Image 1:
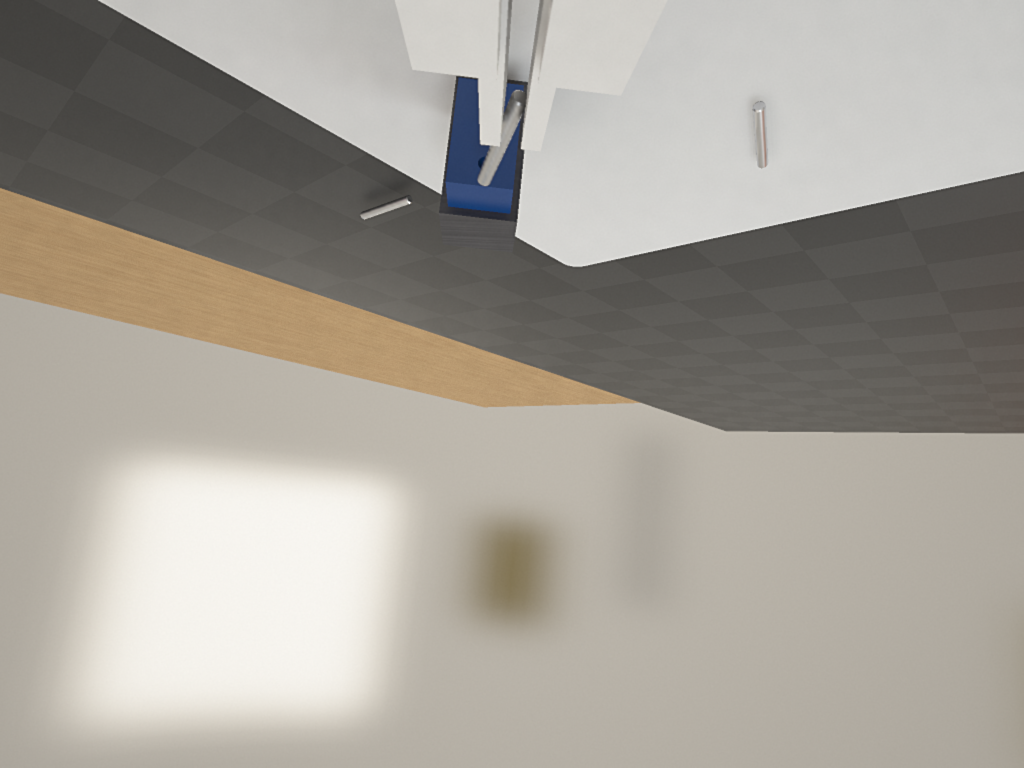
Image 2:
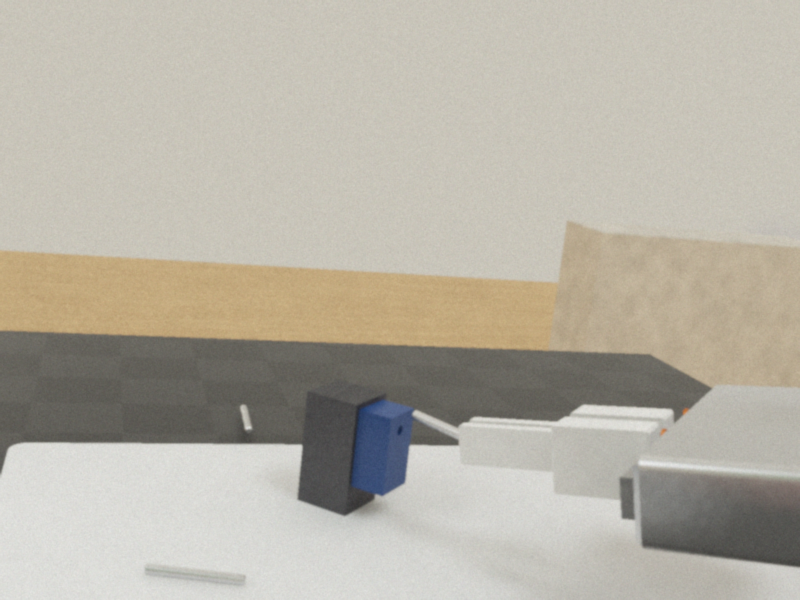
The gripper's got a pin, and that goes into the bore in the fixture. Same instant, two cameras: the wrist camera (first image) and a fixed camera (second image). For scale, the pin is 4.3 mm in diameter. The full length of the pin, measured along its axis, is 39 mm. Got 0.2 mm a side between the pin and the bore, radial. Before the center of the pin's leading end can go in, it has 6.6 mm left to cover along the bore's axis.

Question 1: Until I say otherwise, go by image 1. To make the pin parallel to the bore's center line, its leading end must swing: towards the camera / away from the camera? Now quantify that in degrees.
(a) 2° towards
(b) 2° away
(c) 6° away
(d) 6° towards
b
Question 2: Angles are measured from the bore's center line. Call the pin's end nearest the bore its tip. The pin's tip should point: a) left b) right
b
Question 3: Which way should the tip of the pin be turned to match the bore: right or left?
Right
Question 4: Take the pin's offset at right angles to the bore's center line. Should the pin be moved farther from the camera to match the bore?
Yes
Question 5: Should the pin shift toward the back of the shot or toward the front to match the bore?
Toward the back
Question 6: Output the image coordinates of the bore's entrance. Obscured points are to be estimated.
(485, 163)
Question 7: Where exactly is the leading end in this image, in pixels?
(483, 180)
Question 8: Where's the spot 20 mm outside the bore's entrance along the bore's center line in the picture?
(486, 126)
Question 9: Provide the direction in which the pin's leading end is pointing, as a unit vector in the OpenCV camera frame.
[-0.27, 0.20, 0.94]
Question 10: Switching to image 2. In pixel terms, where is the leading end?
(414, 414)
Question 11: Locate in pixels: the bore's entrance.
(400, 430)
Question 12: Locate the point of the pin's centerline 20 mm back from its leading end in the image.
(448, 429)
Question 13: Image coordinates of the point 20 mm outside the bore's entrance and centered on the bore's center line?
(438, 441)
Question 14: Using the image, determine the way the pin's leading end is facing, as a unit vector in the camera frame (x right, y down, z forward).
[-0.74, -0.26, 0.62]
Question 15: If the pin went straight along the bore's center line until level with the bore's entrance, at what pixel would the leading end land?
(401, 411)
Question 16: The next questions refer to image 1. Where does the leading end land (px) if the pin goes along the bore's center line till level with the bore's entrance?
(483, 190)
